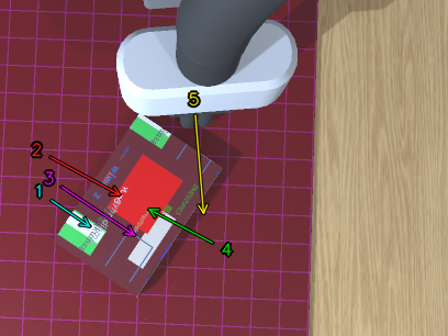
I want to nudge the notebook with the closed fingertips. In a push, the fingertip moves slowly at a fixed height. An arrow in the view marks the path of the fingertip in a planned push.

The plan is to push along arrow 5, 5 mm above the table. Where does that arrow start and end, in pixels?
From (195, 114) to (203, 213)

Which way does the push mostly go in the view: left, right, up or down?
down

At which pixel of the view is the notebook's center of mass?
(138, 205)

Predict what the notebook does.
It slides, and turns clockwise by about 35° (seen from above).
